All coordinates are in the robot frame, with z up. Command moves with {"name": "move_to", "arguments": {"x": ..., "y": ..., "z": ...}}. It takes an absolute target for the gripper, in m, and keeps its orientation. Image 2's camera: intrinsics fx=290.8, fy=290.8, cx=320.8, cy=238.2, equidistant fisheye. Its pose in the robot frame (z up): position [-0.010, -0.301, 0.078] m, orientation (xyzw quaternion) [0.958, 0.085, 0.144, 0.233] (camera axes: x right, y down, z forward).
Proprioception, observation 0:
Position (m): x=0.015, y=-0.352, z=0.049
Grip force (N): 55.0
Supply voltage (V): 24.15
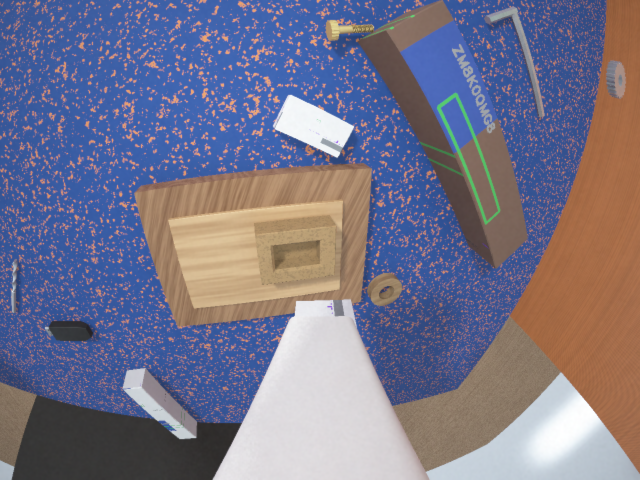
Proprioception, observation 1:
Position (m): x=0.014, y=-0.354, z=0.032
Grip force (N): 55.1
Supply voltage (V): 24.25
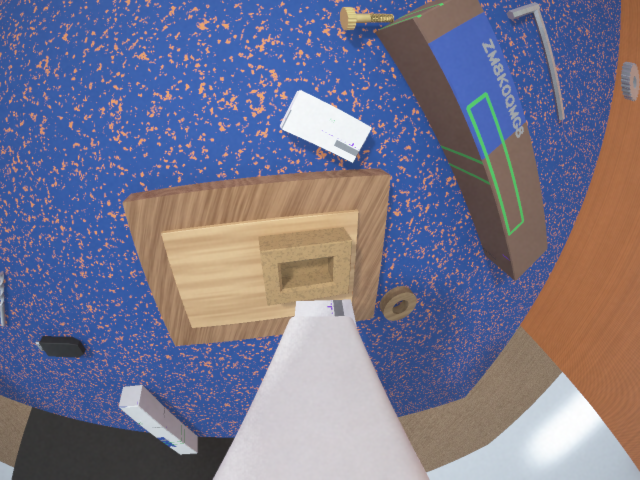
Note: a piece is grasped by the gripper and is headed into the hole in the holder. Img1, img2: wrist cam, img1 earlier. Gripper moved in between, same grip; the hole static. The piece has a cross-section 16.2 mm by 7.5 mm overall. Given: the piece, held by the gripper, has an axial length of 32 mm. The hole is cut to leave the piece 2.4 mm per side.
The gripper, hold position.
{"name": "move_to", "arguments": {"x": 0.014, "y": -0.354, "z": 0.032}}
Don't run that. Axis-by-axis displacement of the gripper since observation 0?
x=-0.001, y=-0.002, z=-0.017
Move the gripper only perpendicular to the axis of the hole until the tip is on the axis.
{"name": "move_to", "arguments": {"x": 0.016, "y": -0.360, "z": 0.032}}
